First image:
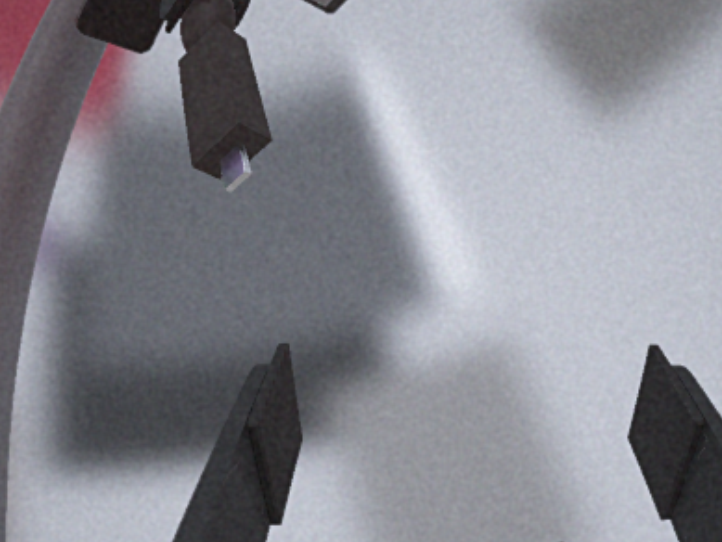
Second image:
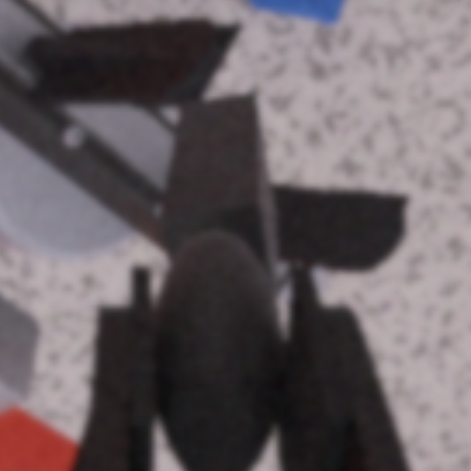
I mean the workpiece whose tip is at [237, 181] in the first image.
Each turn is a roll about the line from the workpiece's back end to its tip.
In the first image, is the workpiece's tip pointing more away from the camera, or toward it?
toward
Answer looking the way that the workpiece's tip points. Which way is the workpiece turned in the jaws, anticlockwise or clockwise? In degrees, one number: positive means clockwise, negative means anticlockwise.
-11
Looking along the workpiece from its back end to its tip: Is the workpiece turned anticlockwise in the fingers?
yes
